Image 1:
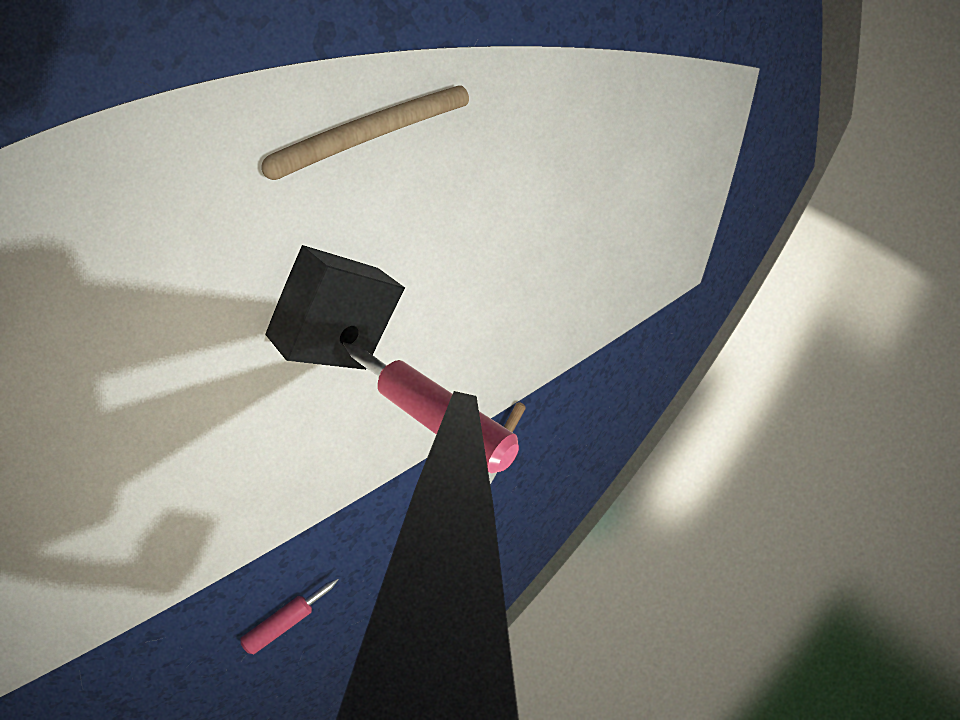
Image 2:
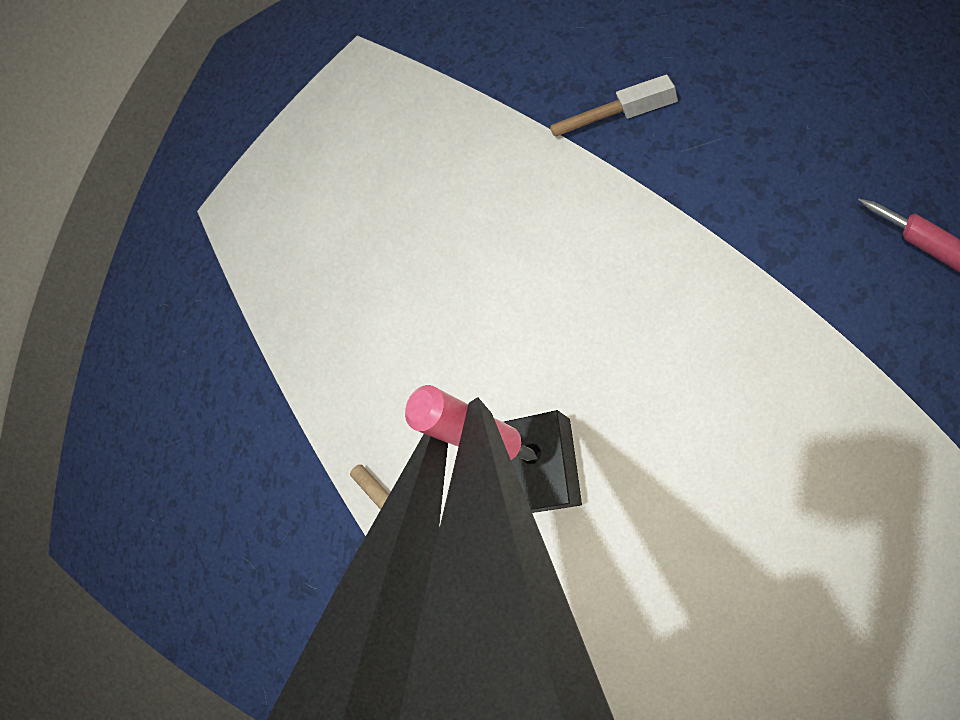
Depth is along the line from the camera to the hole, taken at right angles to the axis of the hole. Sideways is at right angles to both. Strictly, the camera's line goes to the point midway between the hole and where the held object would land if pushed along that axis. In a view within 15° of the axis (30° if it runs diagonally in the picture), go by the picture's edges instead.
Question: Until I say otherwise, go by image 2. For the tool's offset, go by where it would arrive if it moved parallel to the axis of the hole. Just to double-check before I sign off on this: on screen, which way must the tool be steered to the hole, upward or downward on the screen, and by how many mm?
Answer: Upward, 1 mm
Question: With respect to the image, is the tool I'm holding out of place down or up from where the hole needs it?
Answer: down
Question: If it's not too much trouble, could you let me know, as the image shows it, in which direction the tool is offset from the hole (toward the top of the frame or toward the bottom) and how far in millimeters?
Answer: Toward the bottom of the frame, 1 mm
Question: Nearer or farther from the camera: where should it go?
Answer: farther
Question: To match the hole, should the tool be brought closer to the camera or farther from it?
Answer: Farther
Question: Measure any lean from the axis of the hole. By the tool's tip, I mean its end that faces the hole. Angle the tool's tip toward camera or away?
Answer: away
